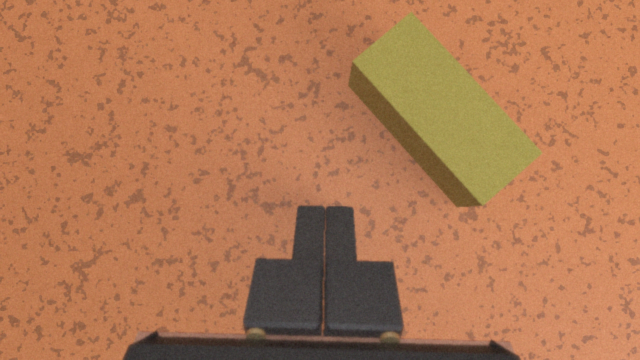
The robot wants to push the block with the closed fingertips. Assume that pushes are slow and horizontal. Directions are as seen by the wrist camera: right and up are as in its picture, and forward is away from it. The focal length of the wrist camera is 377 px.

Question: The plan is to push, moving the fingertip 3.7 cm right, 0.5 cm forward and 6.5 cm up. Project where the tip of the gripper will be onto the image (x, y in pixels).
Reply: [414, 60]

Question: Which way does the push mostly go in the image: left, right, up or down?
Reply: up

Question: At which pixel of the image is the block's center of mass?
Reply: [435, 115]

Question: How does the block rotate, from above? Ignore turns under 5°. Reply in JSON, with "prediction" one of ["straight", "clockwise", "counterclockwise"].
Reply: {"prediction": "clockwise"}

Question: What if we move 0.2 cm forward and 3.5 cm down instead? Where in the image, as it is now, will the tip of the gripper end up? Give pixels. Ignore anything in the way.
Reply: [325, 304]

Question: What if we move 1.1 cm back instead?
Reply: [325, 221]
